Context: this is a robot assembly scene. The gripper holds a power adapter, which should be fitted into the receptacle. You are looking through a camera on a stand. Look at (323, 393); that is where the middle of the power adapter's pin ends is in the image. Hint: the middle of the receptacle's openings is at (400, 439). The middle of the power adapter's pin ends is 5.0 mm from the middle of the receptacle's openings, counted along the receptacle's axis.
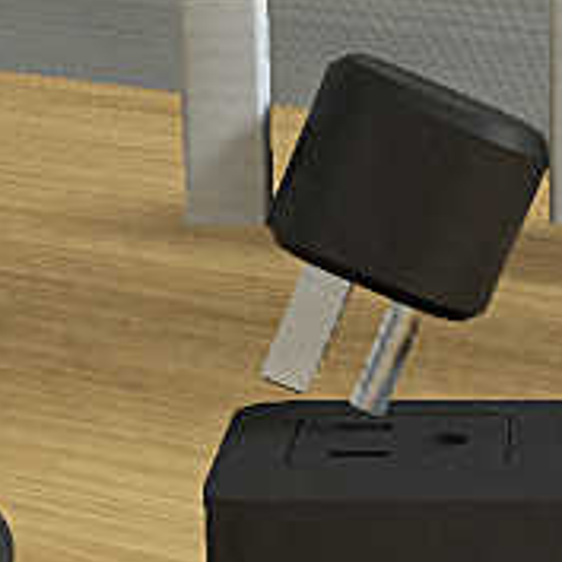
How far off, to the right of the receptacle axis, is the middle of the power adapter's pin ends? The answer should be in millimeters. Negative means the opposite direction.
-10
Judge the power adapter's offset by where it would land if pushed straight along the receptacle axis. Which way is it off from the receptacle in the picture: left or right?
Left
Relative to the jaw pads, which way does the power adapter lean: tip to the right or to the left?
Left
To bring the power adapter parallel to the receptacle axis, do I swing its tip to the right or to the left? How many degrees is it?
Right, 24°
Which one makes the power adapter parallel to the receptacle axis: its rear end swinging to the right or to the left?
Left
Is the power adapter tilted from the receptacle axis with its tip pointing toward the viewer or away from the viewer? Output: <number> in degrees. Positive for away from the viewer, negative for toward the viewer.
-4
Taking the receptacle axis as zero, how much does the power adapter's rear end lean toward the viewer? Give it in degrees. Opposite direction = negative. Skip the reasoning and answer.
-4
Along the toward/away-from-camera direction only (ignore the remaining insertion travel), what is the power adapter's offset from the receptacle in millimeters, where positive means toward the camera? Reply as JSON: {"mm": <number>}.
{"mm": -5}
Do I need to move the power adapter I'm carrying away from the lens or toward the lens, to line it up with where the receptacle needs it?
I need to move it toward the lens.
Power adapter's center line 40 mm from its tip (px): (441, 110)
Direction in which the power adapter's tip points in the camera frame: [-0.39, 0.89, 0.22]
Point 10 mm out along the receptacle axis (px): (399, 365)
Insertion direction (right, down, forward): [0.01, 0.95, 0.33]
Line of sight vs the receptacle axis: 74°
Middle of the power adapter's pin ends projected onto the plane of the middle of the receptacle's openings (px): (324, 430)
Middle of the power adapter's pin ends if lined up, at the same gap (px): (400, 402)
